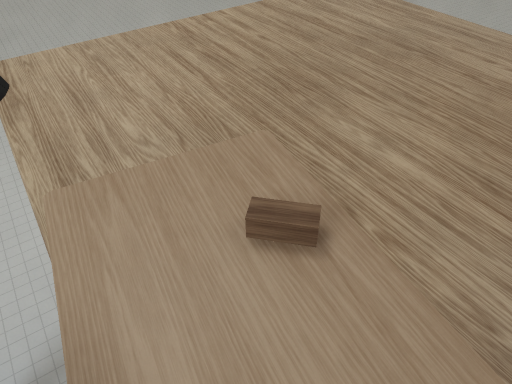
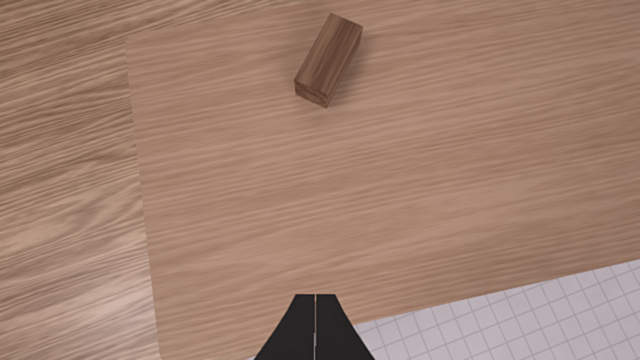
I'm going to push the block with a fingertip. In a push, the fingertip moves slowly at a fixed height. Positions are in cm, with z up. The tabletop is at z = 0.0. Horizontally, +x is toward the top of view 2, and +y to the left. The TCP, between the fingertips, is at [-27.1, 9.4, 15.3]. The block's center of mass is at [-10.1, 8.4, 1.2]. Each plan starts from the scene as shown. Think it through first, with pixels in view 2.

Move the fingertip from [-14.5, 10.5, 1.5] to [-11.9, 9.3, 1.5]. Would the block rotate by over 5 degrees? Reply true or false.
Center of mass: [328, 61]
Path: [299, 113] to [317, 81]
The line of the push goes through the center of mass.
That leaves almost no lever to turn it.
Answer: false

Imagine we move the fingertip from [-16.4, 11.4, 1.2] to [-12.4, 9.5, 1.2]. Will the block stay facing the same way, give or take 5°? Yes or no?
Center of mass: [328, 61]
Path: [287, 139] to [314, 89]
The line of the push goes through the center of mass.
That leaves almost no lever to turn it.
Answer: Yes

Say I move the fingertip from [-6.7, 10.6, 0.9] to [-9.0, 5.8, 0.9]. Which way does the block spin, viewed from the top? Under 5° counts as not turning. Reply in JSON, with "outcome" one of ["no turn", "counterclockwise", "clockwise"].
Center of mass: [328, 61]
Path: [300, 24] to [362, 51]
Looking along the push, its line passes 2.1 cm left of the center of mass.
Pushing on the left turns it clockwise.
Answer: {"outcome": "clockwise"}

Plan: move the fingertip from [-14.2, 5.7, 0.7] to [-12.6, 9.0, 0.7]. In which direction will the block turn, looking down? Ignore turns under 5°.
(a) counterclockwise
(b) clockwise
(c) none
Center of mass: [328, 61]
Path: [364, 113] to [320, 94]
Looking along the push, its line passes 2.5 cm left of the center of mass.
Pushing on the left turns it clockwise.
Answer: b

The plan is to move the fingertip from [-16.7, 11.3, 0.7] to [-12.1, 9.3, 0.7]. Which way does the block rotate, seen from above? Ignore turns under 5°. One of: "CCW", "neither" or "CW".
Center of mass: [328, 61]
Path: [289, 146] to [316, 88]
The line of the push goes through the center of mass.
That leaves almost no lever to turn it.
Answer: neither

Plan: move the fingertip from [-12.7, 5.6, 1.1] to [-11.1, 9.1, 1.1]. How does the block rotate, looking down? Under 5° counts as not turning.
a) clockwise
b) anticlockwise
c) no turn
Center of mass: [328, 61]
Path: [366, 94] to [319, 73]
Looking along the push, its line passes 1.2 cm left of the center of mass.
Pushing on the left turns it clockwise.
Answer: a

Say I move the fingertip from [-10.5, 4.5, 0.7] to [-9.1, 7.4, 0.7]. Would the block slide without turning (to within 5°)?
Center of mass: [328, 61]
Path: [378, 69] to [341, 53]
Looking along the push, its line passes 1.3 cm right of the center of mass.
Pushing on the right turns it counterclockwise.
Answer: No

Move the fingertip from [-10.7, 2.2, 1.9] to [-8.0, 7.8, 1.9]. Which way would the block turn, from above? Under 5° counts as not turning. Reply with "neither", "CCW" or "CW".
Center of mass: [328, 61]
Path: [413, 64] to [336, 31]
Looking along the push, its line passes 2.1 cm right of the center of mass.
Pushing on the right turns it counterclockwise.
Answer: CCW
